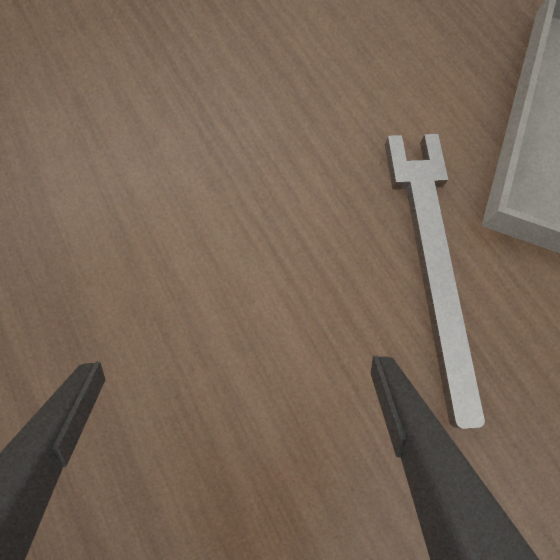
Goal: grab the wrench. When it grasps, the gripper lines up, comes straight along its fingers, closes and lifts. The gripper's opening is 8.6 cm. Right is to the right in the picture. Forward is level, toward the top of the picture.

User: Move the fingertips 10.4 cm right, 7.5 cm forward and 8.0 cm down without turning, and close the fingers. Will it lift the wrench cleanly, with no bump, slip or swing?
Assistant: Yes.

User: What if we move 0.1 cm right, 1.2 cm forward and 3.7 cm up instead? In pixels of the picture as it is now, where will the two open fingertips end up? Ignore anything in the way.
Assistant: (58, 304) and (408, 297)

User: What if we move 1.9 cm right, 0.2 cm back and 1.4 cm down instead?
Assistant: (171, 381) and (414, 375)
